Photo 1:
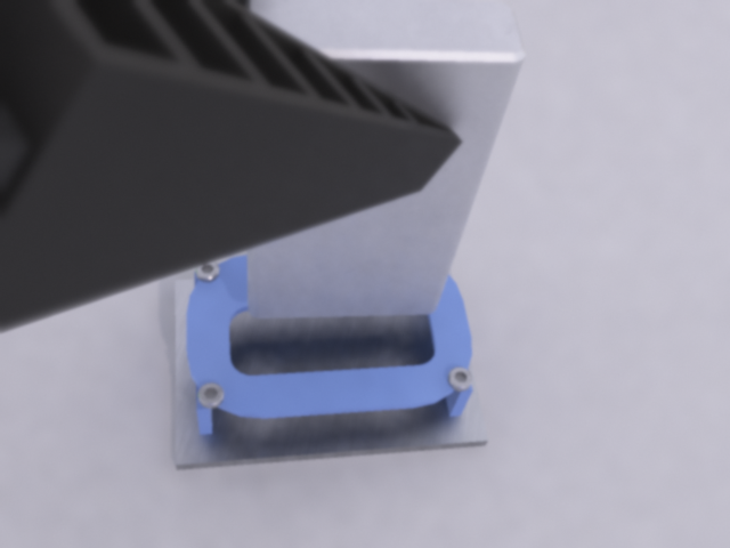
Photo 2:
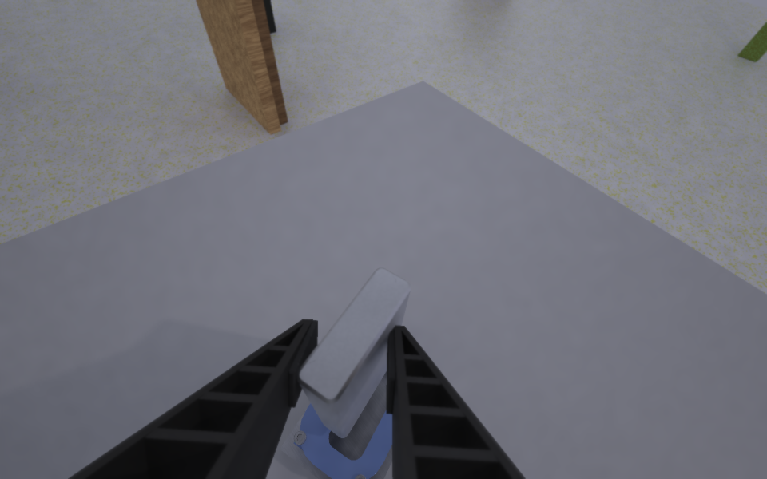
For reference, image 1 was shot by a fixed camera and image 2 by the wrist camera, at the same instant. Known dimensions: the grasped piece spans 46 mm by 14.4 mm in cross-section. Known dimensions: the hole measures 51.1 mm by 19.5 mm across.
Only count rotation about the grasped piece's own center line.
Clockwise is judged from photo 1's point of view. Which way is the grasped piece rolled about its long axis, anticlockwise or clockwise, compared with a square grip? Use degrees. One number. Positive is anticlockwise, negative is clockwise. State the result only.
-29.0

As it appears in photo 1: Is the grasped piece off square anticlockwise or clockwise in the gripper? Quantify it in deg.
29.0 deg clockwise

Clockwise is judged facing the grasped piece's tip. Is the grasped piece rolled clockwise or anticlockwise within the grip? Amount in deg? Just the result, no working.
29.0 deg anticlockwise
